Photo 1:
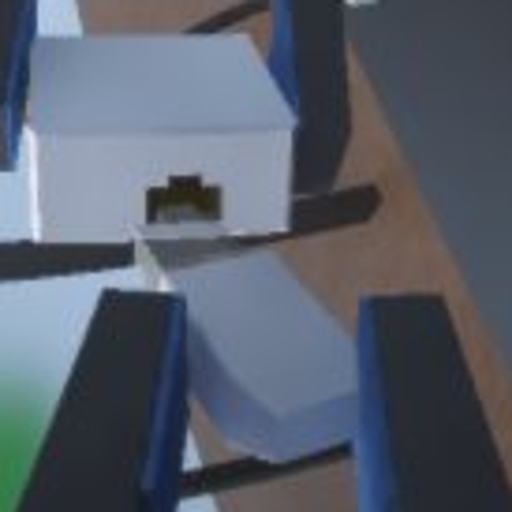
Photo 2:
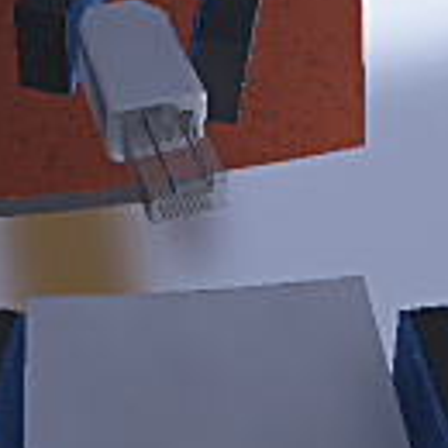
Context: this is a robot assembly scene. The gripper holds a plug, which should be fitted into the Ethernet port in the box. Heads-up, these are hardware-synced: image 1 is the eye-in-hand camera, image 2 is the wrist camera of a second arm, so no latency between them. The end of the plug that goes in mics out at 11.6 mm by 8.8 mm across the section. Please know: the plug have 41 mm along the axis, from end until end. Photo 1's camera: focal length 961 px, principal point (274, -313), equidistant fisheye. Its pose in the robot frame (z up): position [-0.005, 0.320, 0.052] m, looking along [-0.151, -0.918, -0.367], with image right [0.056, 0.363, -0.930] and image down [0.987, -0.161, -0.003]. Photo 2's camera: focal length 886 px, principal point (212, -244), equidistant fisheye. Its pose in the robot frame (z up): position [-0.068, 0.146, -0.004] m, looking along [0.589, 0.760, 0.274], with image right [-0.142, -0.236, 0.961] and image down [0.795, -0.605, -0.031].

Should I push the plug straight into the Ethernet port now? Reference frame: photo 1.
No. Tilt the plug's tail end 13.1 degrees left and 4.1 degrees toward the camera, pivoting on its tip. Move the plug 3 mm right and 7 mm away from the camera. Then guide it straight in.
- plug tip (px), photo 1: (172, 236)
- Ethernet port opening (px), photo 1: (184, 205)
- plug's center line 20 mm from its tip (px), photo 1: (233, 319)
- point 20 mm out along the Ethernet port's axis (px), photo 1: (205, 276)
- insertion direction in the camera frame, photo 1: [-0.23, -0.03, 0.97]
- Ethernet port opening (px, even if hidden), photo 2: (168, 335)
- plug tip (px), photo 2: (190, 203)
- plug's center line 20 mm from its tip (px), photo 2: (147, 106)
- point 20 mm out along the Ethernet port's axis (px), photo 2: (157, 219)
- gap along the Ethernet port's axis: 18 mm
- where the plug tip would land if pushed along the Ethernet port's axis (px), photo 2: (204, 313)
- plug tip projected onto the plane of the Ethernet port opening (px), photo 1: (156, 173)
